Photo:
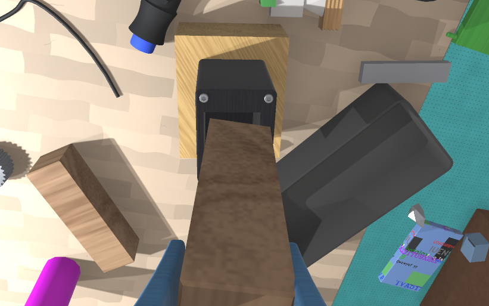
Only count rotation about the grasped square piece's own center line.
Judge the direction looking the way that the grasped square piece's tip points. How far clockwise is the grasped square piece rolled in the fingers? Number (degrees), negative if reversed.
7
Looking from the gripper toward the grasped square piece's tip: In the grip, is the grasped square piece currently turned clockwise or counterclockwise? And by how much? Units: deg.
7 deg clockwise
